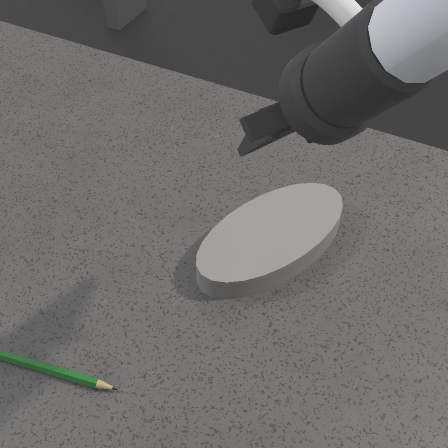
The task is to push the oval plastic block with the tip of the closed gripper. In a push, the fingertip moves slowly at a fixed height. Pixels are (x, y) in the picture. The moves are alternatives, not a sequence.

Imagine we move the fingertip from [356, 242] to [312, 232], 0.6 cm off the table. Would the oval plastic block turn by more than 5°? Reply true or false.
true

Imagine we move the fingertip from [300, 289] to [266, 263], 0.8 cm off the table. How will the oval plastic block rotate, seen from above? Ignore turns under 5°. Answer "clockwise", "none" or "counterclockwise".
clockwise

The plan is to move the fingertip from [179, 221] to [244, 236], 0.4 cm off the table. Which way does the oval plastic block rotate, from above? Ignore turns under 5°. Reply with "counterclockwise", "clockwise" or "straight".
straight
